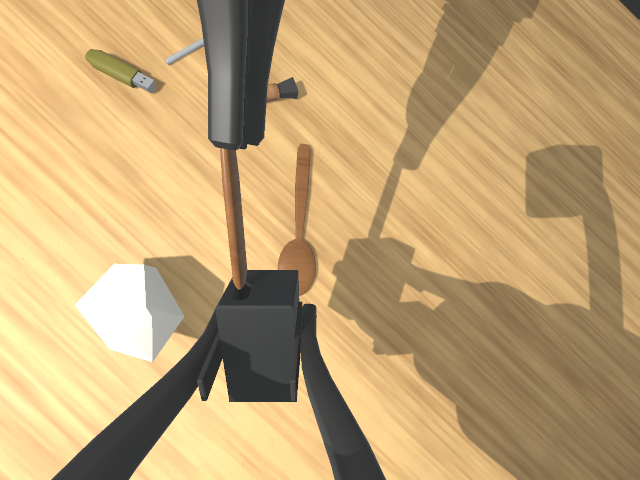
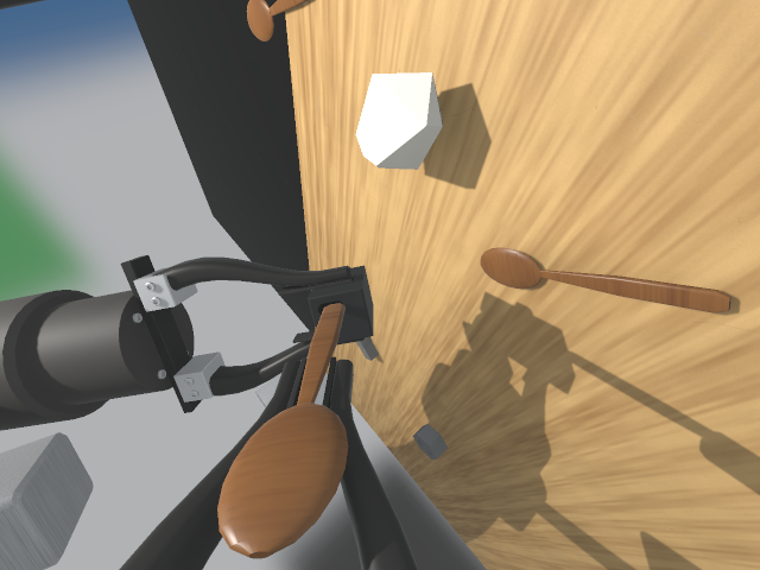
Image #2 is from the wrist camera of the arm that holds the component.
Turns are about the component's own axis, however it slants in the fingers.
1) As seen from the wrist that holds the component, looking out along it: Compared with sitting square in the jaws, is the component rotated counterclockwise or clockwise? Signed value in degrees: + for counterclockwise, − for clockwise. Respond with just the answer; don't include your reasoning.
8.1
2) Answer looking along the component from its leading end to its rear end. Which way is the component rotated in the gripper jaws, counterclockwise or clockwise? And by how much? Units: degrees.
clockwise, 8.1°
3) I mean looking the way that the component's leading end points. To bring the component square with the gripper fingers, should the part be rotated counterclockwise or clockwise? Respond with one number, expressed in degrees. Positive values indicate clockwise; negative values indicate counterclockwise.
8.1
